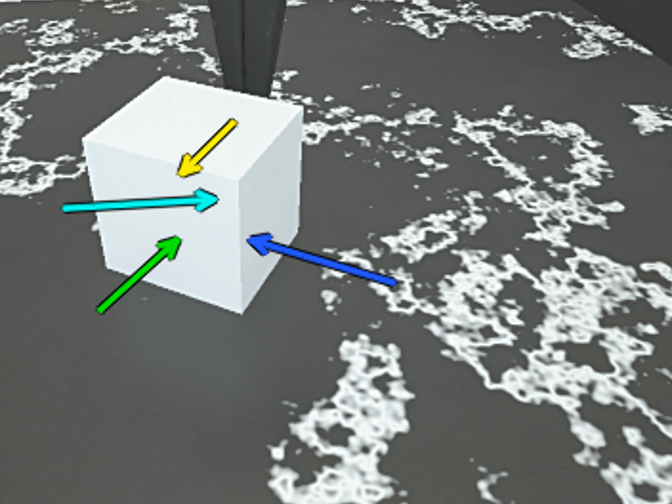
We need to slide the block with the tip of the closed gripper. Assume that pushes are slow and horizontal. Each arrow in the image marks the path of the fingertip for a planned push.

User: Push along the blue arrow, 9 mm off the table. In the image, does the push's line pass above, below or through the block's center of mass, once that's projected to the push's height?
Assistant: Through it

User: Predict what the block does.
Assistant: It slides along with almost no turn.
